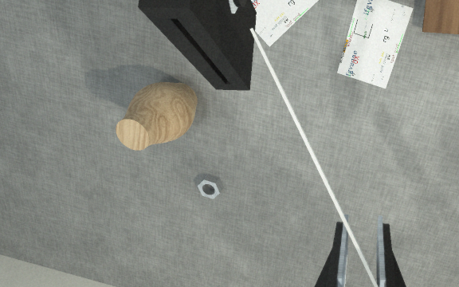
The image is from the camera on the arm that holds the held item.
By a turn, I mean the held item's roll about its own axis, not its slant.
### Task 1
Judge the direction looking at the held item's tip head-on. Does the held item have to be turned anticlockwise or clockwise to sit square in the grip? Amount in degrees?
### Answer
Anticlockwise, 0.1 degrees
